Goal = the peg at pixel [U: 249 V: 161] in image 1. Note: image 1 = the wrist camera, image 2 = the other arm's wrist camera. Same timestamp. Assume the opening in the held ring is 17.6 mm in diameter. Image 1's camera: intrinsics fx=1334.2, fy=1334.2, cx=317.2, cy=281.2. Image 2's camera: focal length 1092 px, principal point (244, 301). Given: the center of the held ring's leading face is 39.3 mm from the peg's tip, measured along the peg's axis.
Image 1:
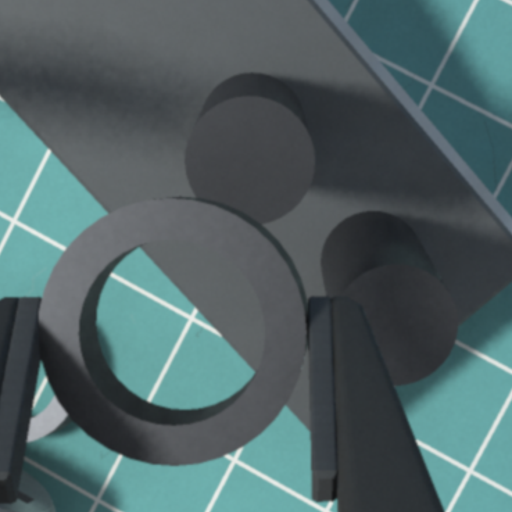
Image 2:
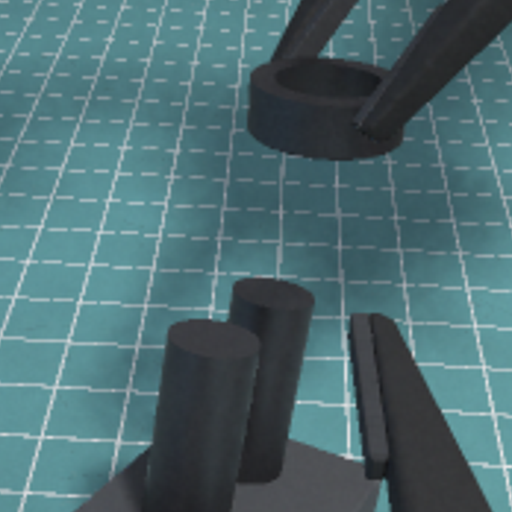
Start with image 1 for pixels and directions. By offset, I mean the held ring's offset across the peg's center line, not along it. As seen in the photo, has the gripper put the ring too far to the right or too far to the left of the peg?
It has put it too far to the left.

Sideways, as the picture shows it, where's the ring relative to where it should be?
Too far left

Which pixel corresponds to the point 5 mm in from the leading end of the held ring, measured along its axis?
(176, 328)

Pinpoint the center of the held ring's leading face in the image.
(183, 322)

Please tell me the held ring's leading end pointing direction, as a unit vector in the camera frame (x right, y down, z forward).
[0.03, -0.08, 1.00]

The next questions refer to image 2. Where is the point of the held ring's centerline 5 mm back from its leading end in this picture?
(327, 102)

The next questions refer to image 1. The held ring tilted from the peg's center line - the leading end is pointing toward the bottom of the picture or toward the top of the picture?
down

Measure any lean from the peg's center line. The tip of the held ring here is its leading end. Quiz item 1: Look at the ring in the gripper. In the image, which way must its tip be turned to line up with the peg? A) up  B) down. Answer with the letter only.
A

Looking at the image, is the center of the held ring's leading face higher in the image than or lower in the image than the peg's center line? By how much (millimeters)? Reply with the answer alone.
lower, 11 mm

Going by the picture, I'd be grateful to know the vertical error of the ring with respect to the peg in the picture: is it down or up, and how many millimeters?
Down, 11 mm

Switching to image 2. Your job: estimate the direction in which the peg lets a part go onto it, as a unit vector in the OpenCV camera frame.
[-0.15, 0.92, 0.36]

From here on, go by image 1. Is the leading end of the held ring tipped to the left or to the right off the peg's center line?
right

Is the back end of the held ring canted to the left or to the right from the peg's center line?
left

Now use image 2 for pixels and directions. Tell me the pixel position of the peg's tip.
(214, 338)

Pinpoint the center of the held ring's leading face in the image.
(324, 132)

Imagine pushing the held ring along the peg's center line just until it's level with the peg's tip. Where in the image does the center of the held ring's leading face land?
(284, 350)

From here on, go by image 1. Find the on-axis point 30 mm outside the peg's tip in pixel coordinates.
(246, 201)

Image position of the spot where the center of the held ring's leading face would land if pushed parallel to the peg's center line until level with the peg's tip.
(201, 244)

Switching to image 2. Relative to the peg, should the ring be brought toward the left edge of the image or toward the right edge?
It should be brought toward the left edge.

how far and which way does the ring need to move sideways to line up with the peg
12 mm left
